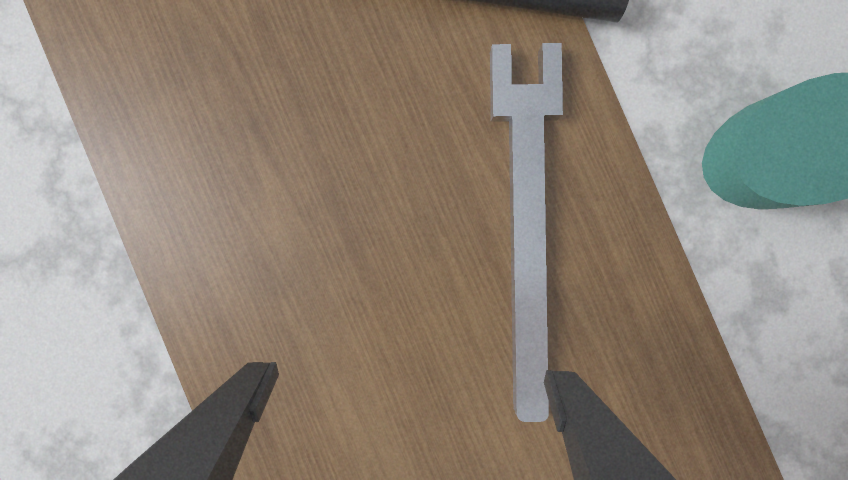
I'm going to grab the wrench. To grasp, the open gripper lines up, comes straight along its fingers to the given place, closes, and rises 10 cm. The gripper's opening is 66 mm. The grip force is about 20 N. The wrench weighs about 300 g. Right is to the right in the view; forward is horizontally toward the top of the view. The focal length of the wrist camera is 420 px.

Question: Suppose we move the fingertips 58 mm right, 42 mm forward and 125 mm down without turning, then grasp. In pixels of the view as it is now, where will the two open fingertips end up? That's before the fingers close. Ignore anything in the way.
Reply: [469, 222] and [591, 225]

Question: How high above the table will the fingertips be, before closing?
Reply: 7 mm

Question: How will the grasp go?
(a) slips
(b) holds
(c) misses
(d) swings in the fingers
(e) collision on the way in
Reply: b

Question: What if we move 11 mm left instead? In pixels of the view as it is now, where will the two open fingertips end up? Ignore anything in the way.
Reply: [235, 367] and [500, 375]

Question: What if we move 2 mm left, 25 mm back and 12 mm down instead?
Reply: [285, 445] and [524, 454]

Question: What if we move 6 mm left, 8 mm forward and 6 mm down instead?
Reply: [262, 331] and [513, 338]

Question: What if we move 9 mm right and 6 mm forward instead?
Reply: [314, 343] and [581, 350]
